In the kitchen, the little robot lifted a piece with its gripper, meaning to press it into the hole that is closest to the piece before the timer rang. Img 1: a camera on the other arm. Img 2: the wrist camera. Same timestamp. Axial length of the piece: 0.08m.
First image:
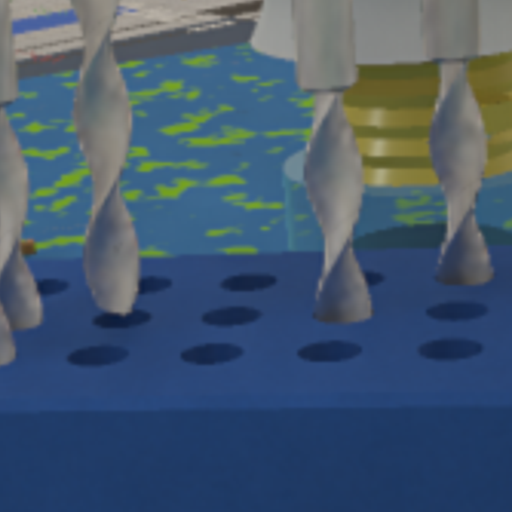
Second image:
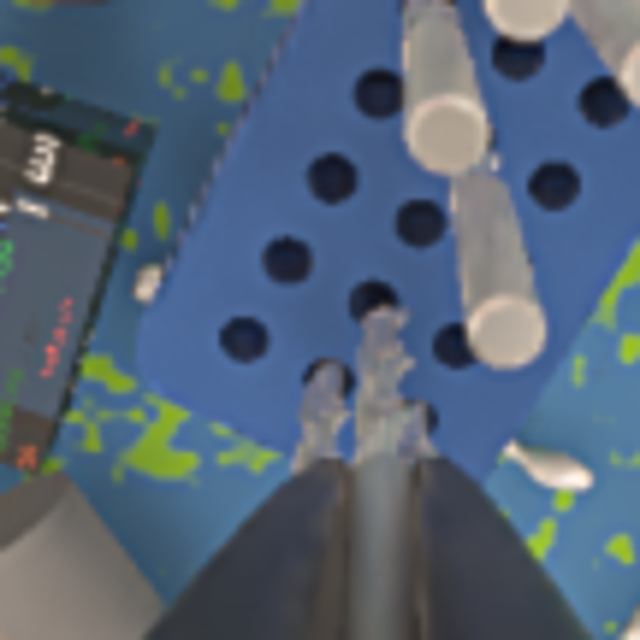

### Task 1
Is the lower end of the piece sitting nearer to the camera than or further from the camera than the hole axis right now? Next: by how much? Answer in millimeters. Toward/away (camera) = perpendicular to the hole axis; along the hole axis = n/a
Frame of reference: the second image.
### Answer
1 mm further

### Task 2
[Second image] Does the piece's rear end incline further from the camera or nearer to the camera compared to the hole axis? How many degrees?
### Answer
2 deg nearer

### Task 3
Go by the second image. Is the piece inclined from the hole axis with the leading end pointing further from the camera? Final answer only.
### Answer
yes
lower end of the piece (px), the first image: [114, 306]
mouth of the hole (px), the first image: [122, 318]
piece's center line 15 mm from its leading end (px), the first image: [105, 168]
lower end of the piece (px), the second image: [386, 318]
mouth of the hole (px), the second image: [373, 304]
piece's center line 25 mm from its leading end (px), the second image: [384, 399]
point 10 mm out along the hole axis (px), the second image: [372, 335]
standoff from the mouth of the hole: 2 mm
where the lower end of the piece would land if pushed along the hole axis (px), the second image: [386, 312]
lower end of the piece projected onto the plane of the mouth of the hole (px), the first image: [116, 324]
